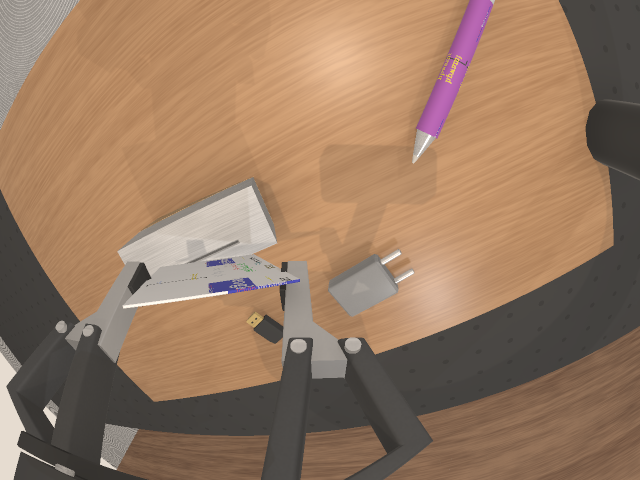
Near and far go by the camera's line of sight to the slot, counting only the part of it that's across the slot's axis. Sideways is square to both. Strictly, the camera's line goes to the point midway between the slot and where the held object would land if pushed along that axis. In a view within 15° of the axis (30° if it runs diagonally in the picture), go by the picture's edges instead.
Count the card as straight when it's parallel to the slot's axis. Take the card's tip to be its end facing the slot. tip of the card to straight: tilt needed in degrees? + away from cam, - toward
-18.4°

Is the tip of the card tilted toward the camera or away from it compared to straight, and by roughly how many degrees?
Away from the camera, 18.4°

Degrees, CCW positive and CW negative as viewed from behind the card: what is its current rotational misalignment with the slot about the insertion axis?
-19.2°

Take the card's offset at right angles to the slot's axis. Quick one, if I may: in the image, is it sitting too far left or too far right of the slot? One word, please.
right

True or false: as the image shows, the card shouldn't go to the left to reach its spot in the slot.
False

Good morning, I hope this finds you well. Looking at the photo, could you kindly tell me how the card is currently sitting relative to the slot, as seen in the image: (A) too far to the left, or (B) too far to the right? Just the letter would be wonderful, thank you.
B

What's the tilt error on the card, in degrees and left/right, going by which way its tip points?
2.4° left

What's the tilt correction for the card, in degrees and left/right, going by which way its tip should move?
2.4° right

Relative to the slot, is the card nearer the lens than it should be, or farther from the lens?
Nearer
